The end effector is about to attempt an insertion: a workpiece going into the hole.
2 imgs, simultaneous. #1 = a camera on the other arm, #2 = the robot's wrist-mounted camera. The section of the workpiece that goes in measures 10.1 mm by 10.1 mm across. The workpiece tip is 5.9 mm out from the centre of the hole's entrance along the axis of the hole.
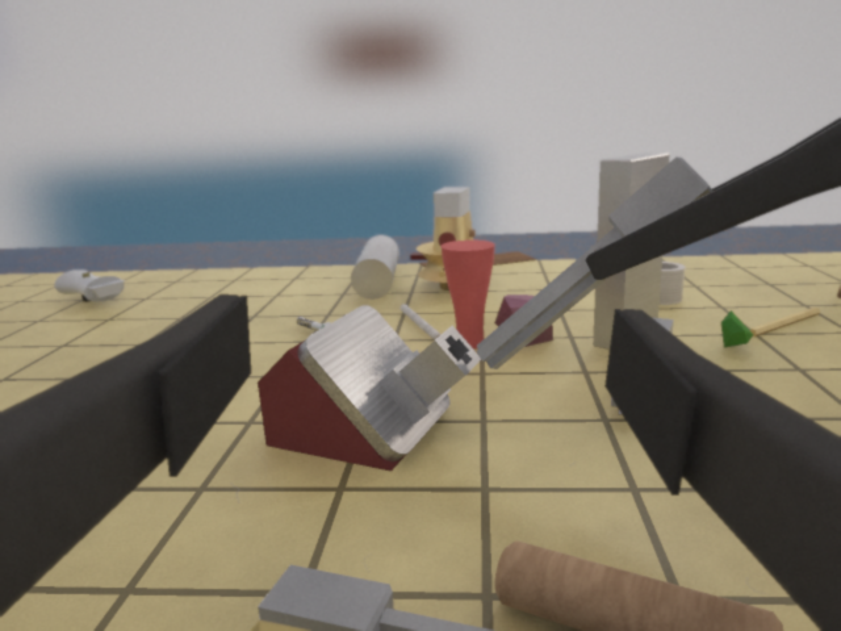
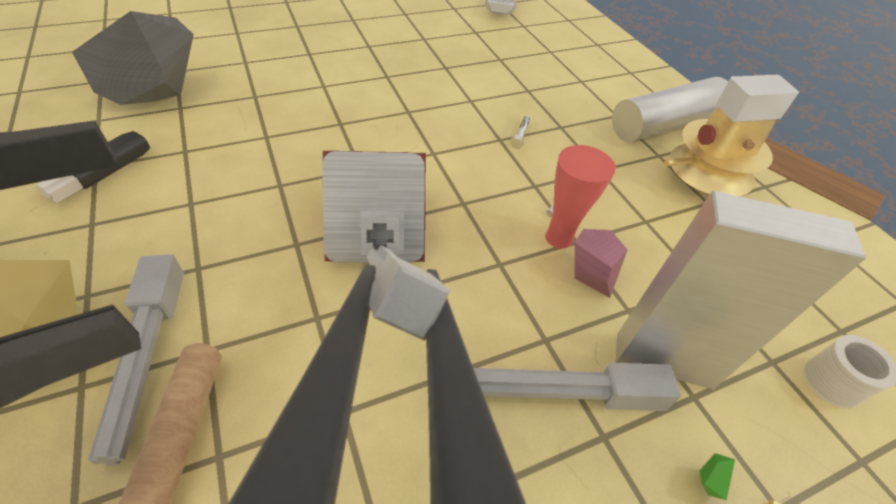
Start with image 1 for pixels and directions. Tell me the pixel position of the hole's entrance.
(458, 349)
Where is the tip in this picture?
(485, 358)
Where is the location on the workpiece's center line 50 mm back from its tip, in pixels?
(597, 264)
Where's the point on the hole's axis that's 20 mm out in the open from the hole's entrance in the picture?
(497, 316)
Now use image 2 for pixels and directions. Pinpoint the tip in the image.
(379, 257)
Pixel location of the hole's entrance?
(379, 236)
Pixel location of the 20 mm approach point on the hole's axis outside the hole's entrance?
(376, 241)
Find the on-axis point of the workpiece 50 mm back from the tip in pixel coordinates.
(393, 277)
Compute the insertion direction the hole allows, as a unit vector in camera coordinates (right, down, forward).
[-0.08, -0.13, 0.99]
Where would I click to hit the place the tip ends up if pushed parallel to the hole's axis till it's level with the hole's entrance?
(380, 255)
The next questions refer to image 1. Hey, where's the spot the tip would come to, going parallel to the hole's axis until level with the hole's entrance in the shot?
(474, 367)
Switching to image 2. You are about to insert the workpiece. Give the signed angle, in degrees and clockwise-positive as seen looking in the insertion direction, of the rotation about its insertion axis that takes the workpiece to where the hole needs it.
-27°
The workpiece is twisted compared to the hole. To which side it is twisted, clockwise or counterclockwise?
Clockwise
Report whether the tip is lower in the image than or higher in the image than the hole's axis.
Lower
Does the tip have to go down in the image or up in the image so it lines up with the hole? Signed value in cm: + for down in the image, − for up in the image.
-0.84
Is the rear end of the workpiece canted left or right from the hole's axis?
Right
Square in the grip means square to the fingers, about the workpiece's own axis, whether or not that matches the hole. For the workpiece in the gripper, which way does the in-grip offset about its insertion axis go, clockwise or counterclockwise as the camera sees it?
clockwise
